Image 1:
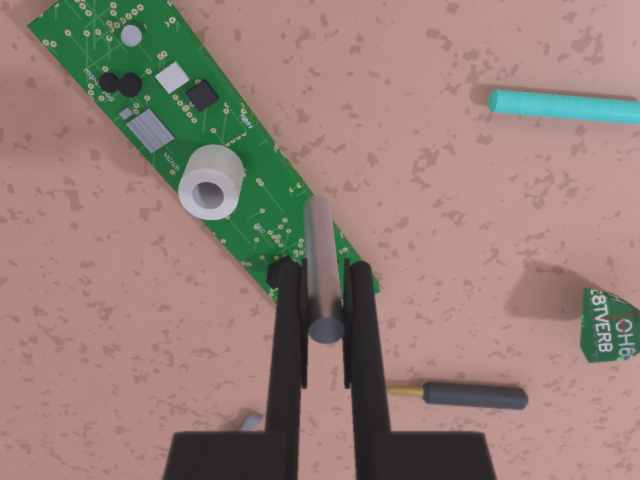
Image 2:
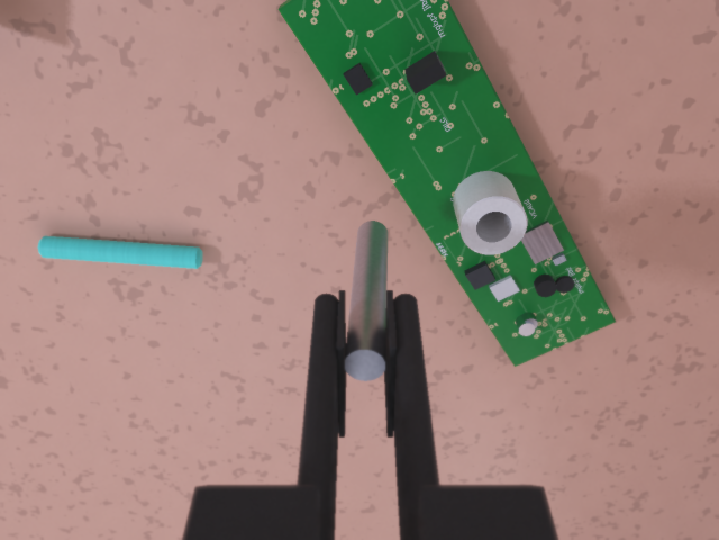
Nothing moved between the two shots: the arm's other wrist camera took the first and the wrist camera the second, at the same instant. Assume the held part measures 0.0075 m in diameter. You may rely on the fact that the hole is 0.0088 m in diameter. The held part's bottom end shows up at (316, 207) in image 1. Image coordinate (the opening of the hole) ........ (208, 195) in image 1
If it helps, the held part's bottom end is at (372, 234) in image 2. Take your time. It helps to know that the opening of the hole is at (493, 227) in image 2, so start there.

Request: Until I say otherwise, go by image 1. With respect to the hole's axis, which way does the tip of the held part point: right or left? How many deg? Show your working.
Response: Tip at (316, 207)
30 mm back along its center line: (322, 276)
If it were straight, that would be at (316, 276)
The difference has a component of 6.0 px right
At about 4.34 px/mm, that's 6.0 / 4.34 = 1.4 mm
Its back end leans asin(1.4 / 30) = 3° that way, so its tip points left
Answer: left, 3°
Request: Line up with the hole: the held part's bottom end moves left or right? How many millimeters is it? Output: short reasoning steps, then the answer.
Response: Tip at (316, 207), hole at (208, 195)
Gap along the axis ≈ 4.9 mm
Pushed straight in, it lands at (317, 198)
Its miss has a component of 108.0 px right
Scale that way ≈ 3.62 px/mm
Offset = 108.0 / 3.62 = 29.8 mm
Answer: left, 29.8 mm
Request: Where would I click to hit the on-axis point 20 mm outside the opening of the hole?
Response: (195, 236)
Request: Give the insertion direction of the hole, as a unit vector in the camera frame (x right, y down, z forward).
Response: [0.00, -0.58, 0.81]
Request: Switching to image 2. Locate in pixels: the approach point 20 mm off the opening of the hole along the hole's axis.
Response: (509, 271)
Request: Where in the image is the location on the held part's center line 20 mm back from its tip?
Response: (370, 280)
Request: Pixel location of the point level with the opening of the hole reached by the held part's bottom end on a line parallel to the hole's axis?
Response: (372, 224)
